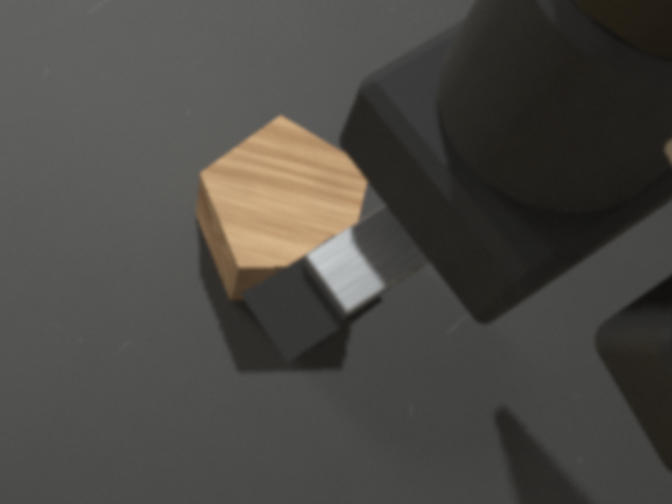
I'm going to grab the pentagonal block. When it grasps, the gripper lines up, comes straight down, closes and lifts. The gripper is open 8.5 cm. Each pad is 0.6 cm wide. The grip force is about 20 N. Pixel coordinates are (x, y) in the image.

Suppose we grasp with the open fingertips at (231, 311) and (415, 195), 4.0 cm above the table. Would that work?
No
